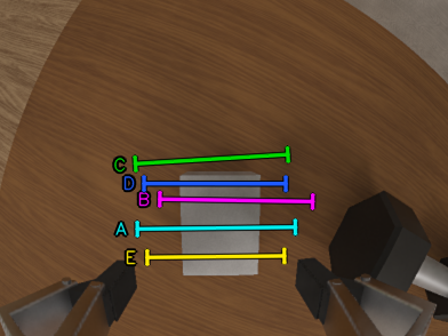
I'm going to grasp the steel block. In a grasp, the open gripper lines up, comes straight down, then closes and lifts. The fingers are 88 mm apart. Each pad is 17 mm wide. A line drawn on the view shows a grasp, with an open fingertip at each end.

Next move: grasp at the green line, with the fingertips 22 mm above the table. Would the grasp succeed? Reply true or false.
false
